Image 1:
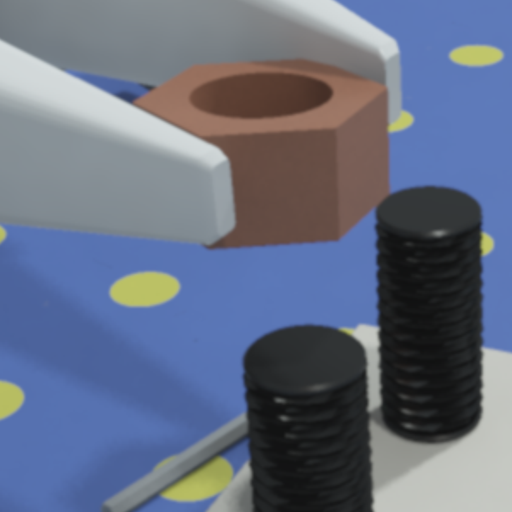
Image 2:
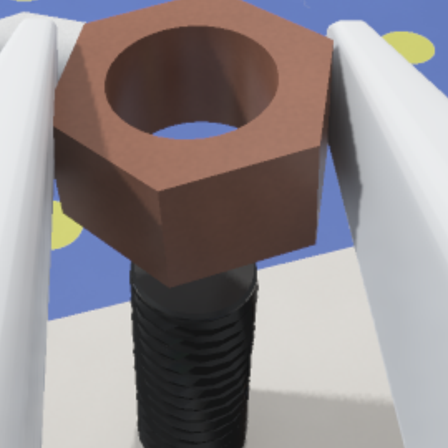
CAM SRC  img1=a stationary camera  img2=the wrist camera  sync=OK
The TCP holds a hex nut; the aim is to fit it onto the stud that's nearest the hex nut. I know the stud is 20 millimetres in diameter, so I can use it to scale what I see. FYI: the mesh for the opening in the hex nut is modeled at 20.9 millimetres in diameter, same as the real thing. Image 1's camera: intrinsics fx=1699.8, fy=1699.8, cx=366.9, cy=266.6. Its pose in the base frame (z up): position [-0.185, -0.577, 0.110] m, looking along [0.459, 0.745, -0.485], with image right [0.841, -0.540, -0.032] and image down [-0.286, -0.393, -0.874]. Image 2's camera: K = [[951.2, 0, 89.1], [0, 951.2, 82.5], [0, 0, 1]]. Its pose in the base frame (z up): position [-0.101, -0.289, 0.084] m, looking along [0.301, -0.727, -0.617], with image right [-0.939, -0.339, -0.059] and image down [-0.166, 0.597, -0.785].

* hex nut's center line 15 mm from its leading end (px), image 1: (261, 107)

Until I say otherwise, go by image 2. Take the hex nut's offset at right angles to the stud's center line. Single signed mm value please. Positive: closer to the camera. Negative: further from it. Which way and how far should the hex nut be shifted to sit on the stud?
-5.7

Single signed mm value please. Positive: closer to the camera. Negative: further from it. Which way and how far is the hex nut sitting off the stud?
5.7
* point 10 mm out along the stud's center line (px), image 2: (194, 220)
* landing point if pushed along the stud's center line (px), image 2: (196, 295)
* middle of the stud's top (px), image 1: (304, 354)
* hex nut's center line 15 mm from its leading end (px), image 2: (191, 91)
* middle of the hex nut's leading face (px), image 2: (198, 176)
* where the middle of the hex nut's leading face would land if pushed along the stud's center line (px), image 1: (276, 343)

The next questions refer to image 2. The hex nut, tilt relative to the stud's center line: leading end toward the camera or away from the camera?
away

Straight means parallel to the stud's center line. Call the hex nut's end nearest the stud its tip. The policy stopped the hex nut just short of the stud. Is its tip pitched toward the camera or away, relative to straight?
Its tip is pitched away from the camera.
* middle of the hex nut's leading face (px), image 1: (266, 203)
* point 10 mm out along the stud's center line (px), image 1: (300, 298)

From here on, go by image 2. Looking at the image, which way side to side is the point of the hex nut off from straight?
Right
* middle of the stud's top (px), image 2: (193, 265)

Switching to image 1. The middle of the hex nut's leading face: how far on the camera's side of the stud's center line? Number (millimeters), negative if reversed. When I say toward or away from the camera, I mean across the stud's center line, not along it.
-3.9

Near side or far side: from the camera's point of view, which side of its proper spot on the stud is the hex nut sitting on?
Far side
